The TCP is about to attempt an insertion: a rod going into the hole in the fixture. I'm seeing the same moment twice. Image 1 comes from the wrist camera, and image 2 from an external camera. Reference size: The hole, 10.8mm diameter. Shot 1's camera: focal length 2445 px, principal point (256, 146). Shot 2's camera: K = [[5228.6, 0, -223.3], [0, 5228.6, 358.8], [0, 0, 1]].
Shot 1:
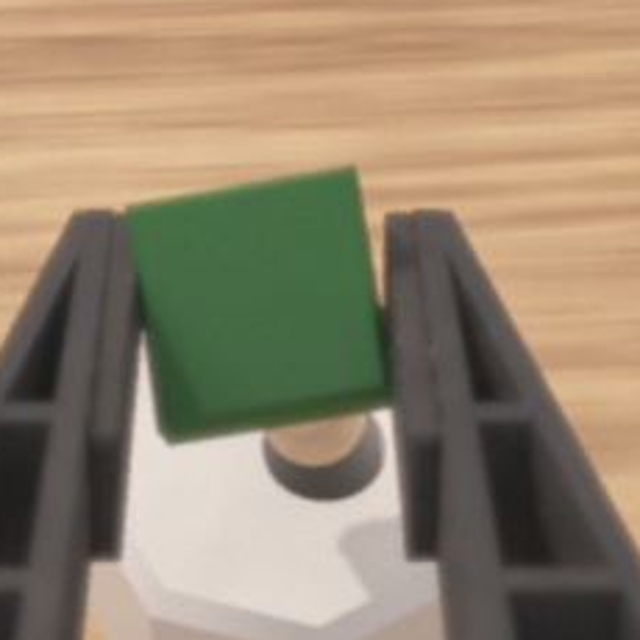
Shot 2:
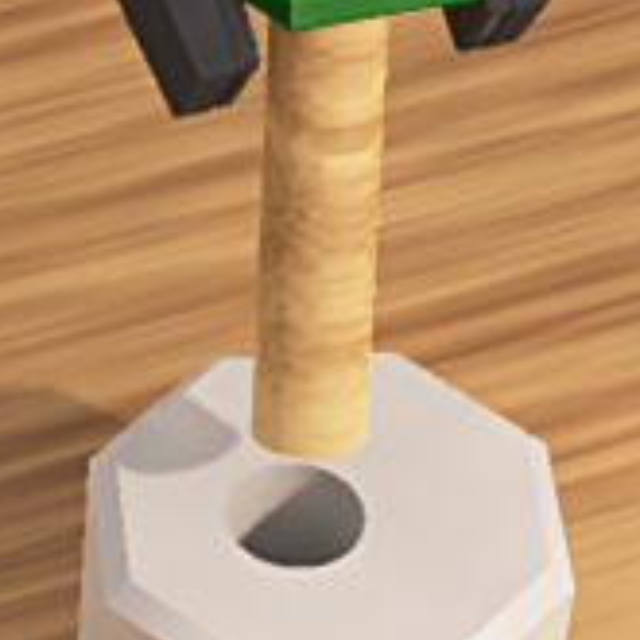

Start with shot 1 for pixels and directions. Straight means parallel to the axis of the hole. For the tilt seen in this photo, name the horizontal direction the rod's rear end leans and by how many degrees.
Left, 6°
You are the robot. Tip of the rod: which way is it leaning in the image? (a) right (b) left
a
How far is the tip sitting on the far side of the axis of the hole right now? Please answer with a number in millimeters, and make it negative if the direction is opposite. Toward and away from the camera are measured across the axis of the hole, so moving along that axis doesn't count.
-1
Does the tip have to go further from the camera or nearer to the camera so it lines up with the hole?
further
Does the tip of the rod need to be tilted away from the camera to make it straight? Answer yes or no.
no
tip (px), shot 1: (314, 413)
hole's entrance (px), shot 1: (324, 447)
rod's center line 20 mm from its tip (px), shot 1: (290, 364)
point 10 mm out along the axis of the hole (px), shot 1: (326, 384)
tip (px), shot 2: (308, 433)
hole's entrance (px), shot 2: (294, 515)
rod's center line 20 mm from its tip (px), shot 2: (319, 187)
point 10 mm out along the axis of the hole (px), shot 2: (304, 425)
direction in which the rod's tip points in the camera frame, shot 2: [0.00, 0.91, 0.42]
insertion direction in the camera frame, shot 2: [0.00, 0.69, 0.73]
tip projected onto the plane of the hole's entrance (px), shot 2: (300, 500)
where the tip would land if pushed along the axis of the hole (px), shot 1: (312, 460)
